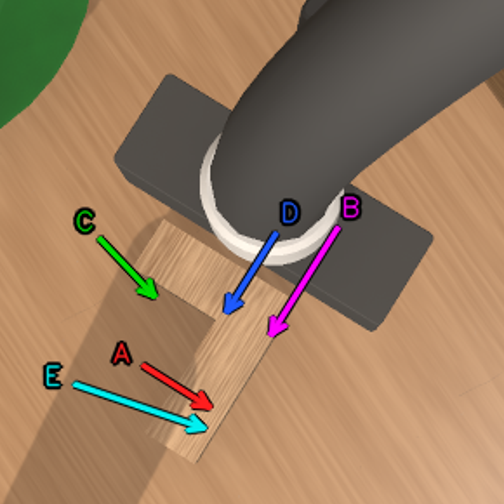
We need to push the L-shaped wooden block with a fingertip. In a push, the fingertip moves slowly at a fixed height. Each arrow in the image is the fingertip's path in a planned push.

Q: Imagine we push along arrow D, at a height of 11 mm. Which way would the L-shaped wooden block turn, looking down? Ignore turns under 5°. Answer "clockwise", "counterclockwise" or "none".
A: none
